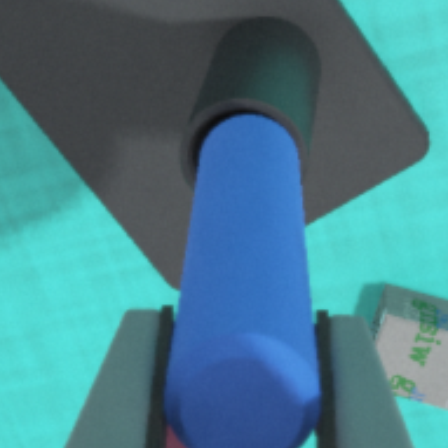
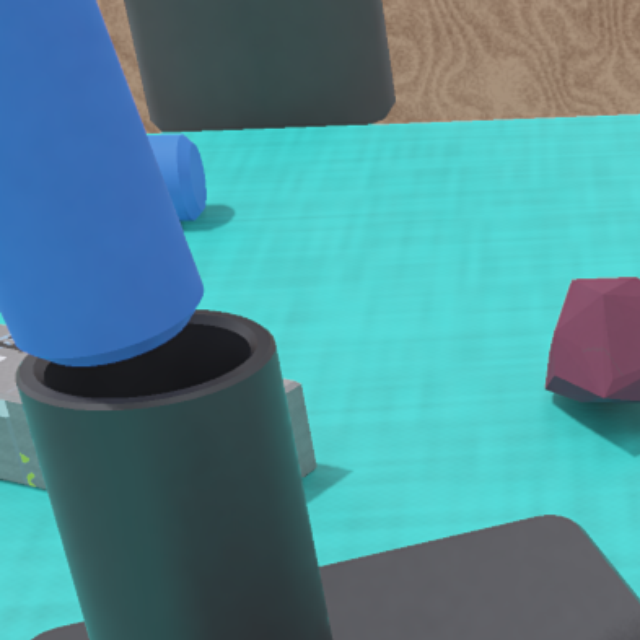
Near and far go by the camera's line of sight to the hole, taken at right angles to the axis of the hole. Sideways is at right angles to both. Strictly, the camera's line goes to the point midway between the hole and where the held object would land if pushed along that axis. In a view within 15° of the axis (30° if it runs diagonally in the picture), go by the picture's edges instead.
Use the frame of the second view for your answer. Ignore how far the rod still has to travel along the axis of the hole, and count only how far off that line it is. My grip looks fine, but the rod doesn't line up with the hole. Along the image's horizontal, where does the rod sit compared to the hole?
To the left of it.
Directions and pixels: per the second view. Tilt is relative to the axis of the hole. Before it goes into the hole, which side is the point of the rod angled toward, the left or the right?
It's angled toward the right.
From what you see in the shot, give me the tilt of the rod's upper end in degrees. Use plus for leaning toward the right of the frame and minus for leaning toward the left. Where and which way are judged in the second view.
-8°
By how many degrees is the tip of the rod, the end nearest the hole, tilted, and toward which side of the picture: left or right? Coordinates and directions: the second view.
8° to the right
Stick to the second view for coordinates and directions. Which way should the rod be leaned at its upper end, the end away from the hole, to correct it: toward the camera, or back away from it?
Back away from it
